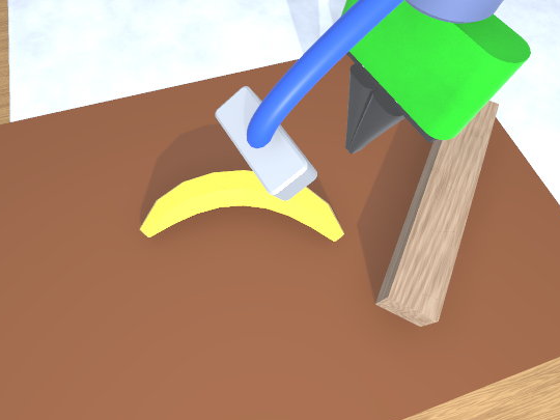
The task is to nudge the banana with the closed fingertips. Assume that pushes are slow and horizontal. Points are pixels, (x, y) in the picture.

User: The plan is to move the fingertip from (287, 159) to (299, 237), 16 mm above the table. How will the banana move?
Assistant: It slides, and turns clockwise by about 35° (seen from above).
